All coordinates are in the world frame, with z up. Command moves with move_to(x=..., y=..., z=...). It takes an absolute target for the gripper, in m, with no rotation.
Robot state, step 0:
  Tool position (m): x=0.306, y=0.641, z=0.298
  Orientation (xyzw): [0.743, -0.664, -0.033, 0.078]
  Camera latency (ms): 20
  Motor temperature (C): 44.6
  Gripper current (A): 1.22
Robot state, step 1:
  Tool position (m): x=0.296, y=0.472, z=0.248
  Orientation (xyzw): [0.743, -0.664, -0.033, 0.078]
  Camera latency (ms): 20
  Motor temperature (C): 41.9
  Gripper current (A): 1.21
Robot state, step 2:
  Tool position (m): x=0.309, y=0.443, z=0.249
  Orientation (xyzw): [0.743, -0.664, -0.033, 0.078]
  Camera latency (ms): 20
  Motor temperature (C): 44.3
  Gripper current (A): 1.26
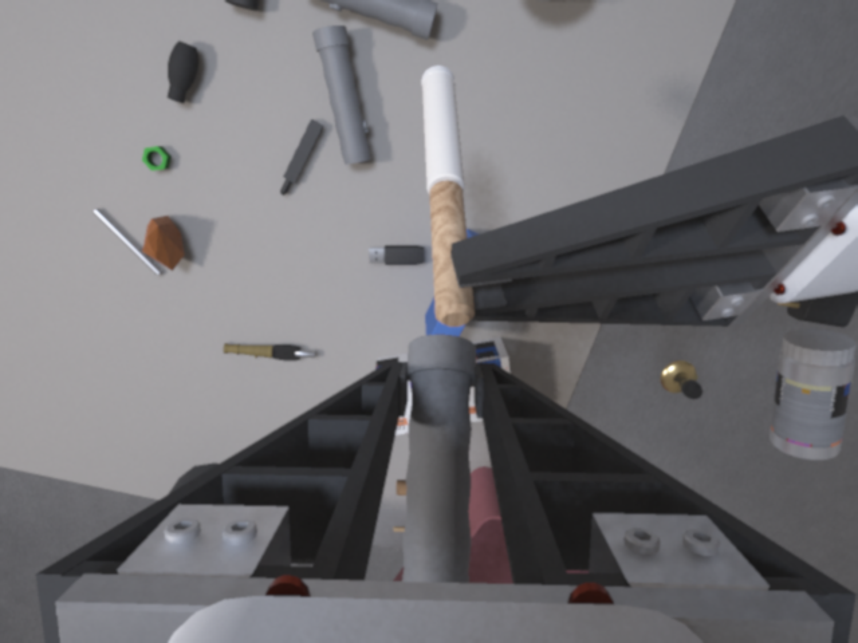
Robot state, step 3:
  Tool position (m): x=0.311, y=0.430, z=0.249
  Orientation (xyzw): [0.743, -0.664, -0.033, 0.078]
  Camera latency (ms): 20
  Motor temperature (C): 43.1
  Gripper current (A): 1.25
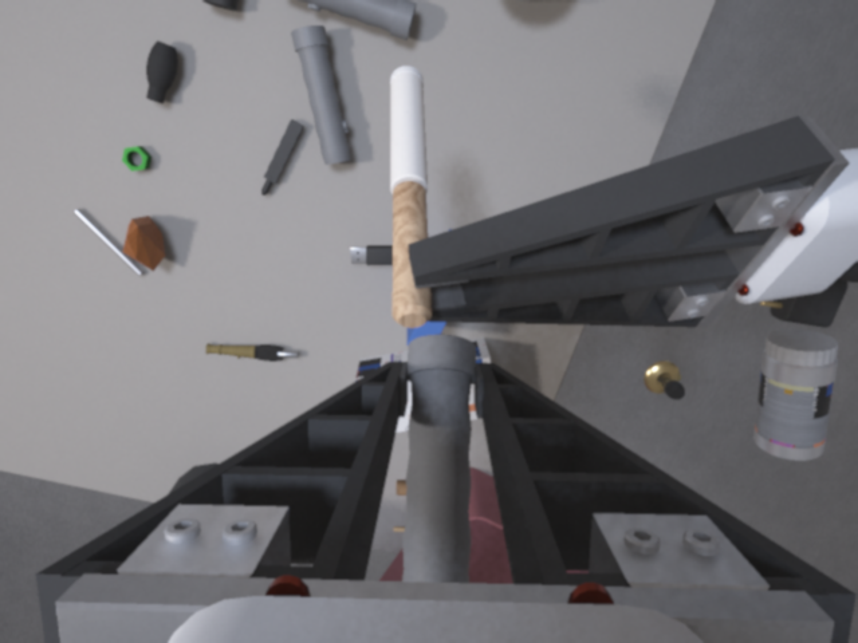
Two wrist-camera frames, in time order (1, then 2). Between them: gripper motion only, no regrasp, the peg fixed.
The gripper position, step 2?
x=0.309, y=0.443, z=0.249
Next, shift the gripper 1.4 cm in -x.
move_to(x=0.297, y=0.430, z=0.249)
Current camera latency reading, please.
20 ms
